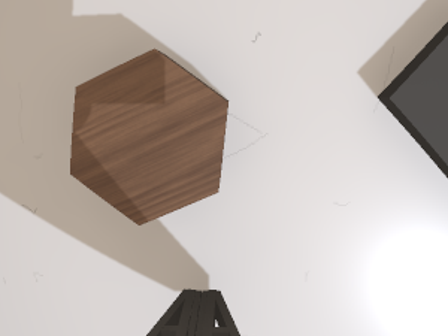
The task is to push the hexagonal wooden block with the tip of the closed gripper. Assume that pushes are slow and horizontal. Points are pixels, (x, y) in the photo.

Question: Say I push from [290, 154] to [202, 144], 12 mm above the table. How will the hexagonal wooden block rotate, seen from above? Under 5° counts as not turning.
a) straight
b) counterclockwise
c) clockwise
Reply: a
